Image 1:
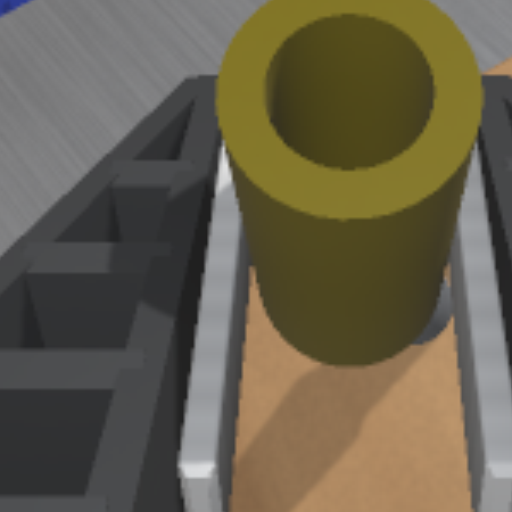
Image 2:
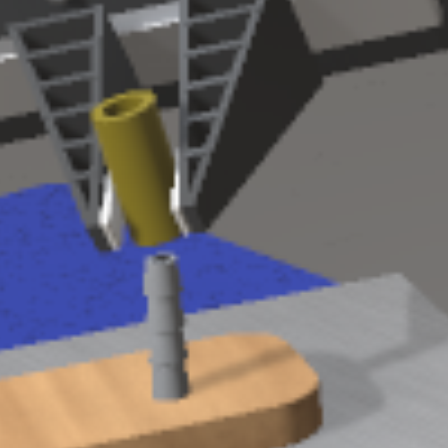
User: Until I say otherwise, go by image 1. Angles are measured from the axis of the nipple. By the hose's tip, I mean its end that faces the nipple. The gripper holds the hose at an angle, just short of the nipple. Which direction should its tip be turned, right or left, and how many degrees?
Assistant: Right, 10 degrees
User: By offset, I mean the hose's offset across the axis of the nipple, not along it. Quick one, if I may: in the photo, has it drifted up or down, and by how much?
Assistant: Down, 1.6 mm
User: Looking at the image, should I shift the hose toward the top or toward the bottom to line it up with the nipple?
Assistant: Shift it toward the top of the image.
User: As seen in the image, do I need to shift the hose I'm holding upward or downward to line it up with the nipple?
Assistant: upward
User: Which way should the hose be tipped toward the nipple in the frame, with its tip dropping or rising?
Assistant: rising
